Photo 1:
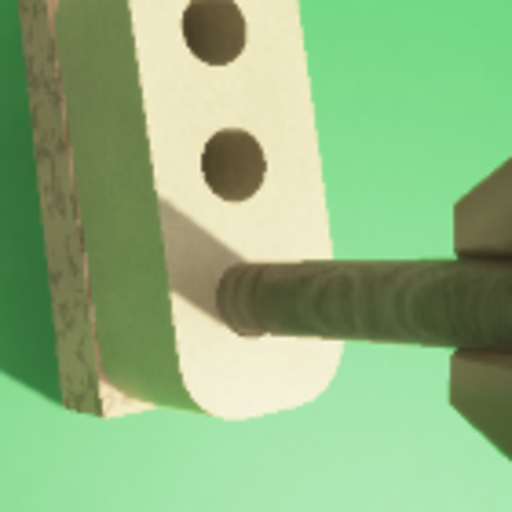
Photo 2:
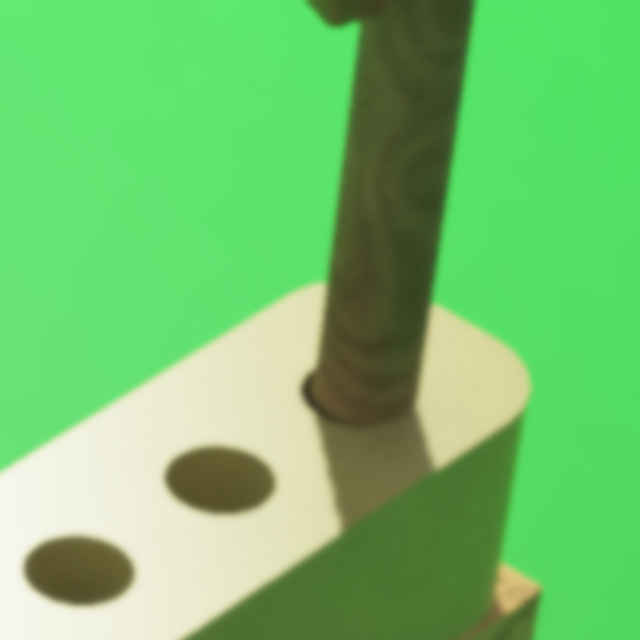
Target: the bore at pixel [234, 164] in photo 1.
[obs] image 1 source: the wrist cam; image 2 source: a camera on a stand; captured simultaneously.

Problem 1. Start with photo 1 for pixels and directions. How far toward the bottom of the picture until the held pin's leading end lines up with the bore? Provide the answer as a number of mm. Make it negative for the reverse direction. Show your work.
Tip at [246, 297], bore at [234, 164]
Gap along the axis ≈ 1.2 mm
Pushed straight in, it lands at [241, 297]
Its miss has a component of 132.9 px toward the bottom of the picture
Scale that way ≈ 8.82 px/mm
Offset = 132.9 / 8.82 = 15.1 mm
Final answer: -15.1
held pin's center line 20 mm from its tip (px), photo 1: [350, 300]
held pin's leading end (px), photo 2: [365, 391]
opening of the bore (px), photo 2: [219, 480]
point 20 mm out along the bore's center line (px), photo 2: [243, 269]
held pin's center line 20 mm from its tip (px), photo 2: [394, 181]
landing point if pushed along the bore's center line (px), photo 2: [363, 404]
